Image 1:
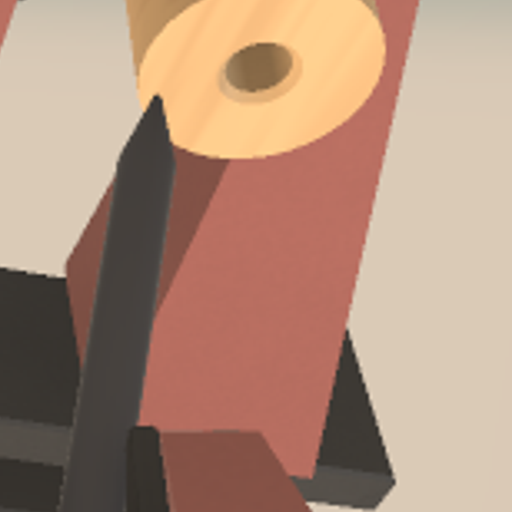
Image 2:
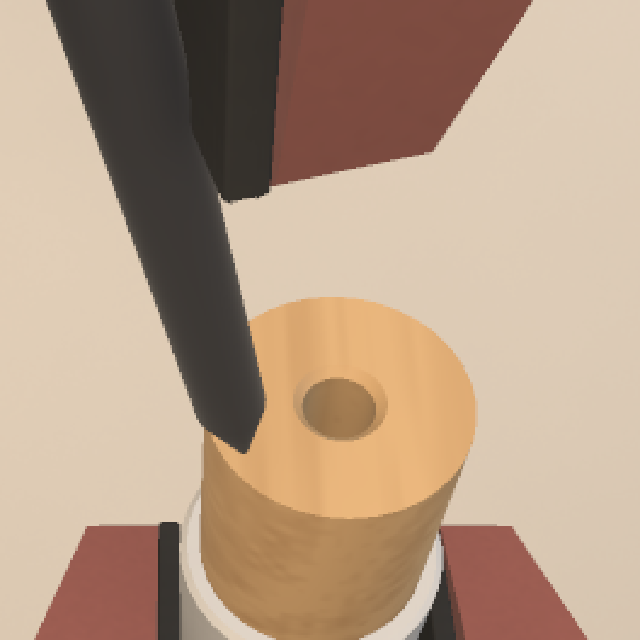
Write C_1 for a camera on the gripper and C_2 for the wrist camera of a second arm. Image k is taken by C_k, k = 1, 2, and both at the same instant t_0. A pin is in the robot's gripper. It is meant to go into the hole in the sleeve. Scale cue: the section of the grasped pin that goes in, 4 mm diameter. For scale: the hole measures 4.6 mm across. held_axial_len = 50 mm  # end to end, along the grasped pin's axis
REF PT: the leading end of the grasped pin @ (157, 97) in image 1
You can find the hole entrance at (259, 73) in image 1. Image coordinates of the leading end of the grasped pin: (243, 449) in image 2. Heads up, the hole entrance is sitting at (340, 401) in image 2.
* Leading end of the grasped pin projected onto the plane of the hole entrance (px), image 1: (157, 95)
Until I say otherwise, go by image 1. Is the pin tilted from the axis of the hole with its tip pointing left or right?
Right
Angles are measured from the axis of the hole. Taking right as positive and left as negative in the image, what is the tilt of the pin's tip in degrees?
13°
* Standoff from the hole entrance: 0.0 cm
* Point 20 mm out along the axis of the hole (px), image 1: (303, 297)
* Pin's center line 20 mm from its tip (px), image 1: (120, 331)
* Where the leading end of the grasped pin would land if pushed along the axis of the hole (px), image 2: (243, 451)
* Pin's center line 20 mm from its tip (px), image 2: (188, 262)
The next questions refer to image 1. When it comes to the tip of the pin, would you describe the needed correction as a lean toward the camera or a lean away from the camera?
Away
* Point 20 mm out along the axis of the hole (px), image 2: (390, 154)
